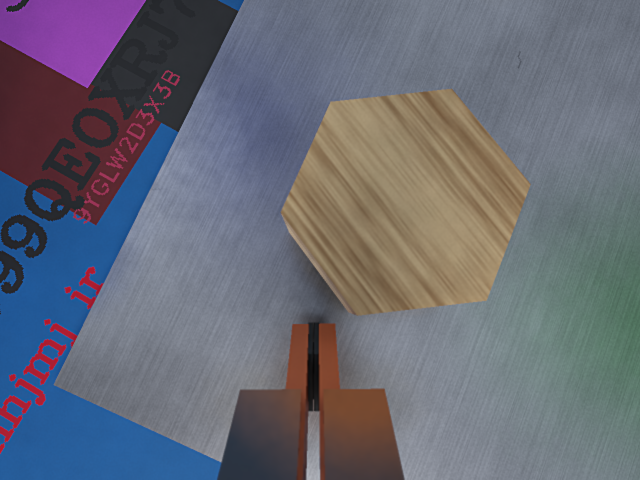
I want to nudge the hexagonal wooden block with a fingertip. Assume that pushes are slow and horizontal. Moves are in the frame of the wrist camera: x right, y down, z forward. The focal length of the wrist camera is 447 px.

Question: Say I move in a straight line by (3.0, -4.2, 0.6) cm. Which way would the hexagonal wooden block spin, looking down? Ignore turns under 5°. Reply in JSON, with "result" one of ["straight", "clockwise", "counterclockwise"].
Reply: {"result": "counterclockwise"}
